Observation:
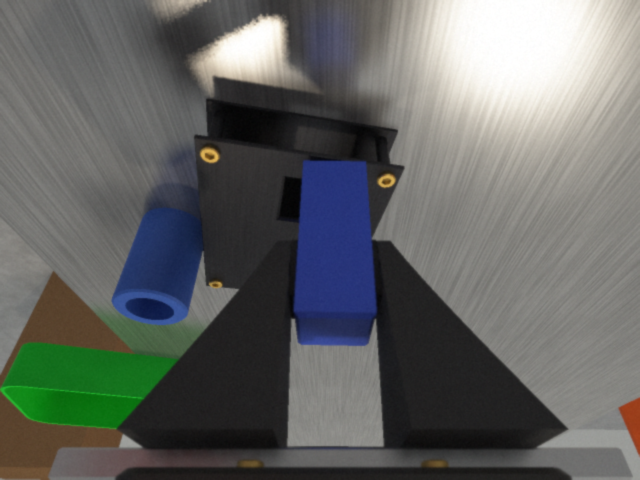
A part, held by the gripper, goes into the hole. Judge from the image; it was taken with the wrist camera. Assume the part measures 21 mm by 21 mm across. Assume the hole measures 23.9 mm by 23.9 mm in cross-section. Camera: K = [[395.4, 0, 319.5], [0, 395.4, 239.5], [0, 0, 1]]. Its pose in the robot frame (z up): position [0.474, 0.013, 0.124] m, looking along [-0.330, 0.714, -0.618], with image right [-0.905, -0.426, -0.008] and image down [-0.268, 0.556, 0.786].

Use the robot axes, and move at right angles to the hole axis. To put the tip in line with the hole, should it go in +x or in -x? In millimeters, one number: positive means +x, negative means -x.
-0.3
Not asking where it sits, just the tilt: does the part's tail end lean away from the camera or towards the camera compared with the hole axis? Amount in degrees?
Away, 2°
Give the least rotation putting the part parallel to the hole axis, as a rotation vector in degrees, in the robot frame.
[2, 0, 0]
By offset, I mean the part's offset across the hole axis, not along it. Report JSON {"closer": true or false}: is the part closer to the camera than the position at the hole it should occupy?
{"closer": true}
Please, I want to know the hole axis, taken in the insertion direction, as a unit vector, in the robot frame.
[0.00, 0.00, -1.00]
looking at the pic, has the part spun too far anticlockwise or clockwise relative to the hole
anticlockwise
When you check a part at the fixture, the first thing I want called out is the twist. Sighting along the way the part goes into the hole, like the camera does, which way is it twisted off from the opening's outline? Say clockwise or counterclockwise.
counterclockwise
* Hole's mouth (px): (310, 203)
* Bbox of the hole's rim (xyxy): [278, 178, 346, 225]
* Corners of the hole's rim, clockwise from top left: (285, 178), (346, 186), (333, 225), (278, 218)
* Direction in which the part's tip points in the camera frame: [0.02, -0.81, 0.59]
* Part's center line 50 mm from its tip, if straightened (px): (336, 304)
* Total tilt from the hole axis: 2°
